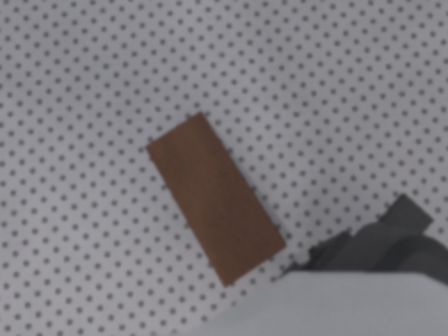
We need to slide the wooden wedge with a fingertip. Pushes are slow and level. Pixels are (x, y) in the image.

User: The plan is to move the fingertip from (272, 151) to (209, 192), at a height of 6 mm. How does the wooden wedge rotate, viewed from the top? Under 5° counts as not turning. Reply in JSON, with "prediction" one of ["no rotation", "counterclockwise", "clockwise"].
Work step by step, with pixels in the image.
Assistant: In the image, it goes mostly left.
The center of mass is at (224, 211).
The push's line passes above the center of mass.
Pushing left, above the center of mass, turns it counterclockwise.
Answer: {"prediction": "counterclockwise"}
